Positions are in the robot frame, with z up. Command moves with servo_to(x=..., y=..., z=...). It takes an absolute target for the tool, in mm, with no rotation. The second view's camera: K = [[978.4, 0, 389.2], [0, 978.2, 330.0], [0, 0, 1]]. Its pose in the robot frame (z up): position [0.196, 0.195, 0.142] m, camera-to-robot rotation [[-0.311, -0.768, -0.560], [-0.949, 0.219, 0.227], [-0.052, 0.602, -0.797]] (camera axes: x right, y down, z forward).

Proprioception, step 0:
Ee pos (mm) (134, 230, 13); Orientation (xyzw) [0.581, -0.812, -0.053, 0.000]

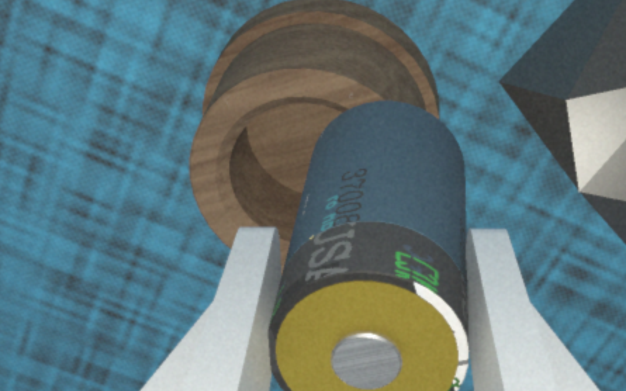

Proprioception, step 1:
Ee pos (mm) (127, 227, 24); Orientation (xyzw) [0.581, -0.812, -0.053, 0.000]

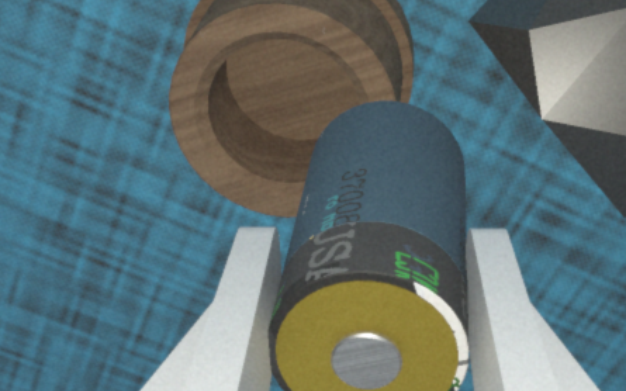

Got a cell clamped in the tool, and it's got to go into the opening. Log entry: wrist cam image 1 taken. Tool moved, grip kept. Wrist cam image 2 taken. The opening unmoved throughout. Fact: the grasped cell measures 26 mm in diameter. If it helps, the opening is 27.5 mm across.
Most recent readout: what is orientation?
[0.581, -0.812, -0.053, 0.000]
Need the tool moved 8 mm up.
servo_to(x=127, y=227, z=32)
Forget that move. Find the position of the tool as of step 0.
(134, 230, 13)
